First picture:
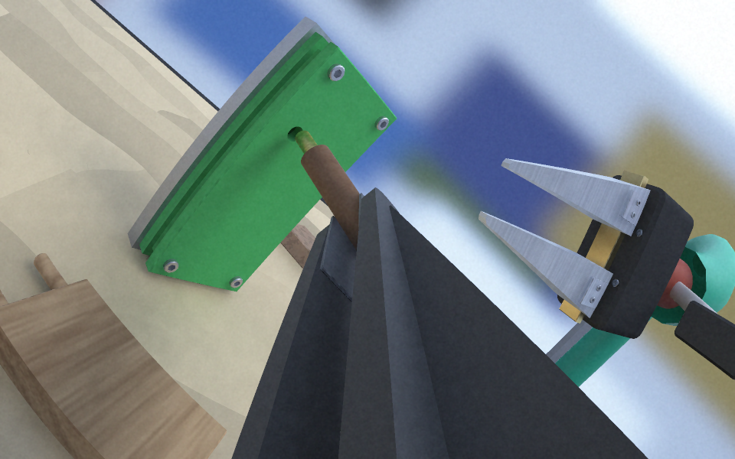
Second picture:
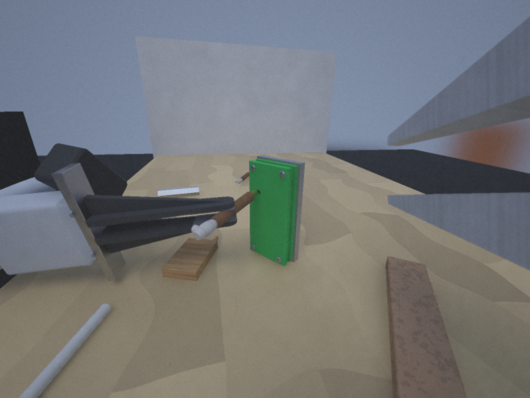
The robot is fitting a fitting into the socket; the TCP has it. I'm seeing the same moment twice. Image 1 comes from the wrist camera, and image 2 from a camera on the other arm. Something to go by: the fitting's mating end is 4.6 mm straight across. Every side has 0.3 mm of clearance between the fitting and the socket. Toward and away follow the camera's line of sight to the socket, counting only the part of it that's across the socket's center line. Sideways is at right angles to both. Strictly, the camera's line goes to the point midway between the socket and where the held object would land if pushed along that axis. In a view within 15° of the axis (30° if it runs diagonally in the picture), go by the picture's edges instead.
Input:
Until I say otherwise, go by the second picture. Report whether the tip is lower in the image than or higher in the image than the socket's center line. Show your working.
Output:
Tip at (255, 192), socket at (258, 192)
Gap along the axis ≈ 2.7 mm
Pushed straight in, it lands at (258, 191)
Its miss has a component of 1.3 px up in the image
Scale that way ≈ 1.14 px/mm
Offset = 1.3 / 1.14 = 1.1 mm
Answer: Higher
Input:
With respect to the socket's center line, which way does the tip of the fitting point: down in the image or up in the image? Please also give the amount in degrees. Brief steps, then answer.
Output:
Tip at (255, 192)
50 mm back along its center line: (216, 221)
If it were straight, that would be at (209, 209)
The difference has a component of 13.5 px down in the image
At about 1.4 px/mm, that's 13.5 / 1.4 = 9.6 mm
Its rear end leans asin(9.6 / 50) = 11° that way, so its tip points up in the image
Answer: Up, 11°
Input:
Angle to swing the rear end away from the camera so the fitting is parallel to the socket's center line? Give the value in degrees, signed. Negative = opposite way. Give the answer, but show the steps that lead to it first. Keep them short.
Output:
Tip at (255, 192)
50 mm back along its center line: (216, 221)
If it were straight, that would be at (209, 209)
The difference has a component of 1.7 px closer to the camera
At about 0.8 px/mm, that's 1.7 / 0.8 = 2.1 mm
Its rear end leans asin(2.1 / 50) = 2° that way, so its tip points farther from the camera
Answer: +2
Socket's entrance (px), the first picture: (295, 134)
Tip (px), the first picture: (301, 135)
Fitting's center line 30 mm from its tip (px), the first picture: (352, 213)
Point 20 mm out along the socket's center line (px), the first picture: (330, 172)
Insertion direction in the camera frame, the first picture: [-0.57, -0.65, 0.49]
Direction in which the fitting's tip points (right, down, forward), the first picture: [-0.52, -0.78, 0.35]
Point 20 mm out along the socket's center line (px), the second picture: (242, 198)
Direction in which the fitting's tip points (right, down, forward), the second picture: [0.51, -0.42, 0.75]
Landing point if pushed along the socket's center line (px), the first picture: (297, 130)
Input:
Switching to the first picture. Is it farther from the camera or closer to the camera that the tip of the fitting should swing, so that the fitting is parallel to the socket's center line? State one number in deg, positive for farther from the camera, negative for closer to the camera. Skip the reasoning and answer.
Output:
+8
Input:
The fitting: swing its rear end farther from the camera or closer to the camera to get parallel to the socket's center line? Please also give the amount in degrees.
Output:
Closer, 8°
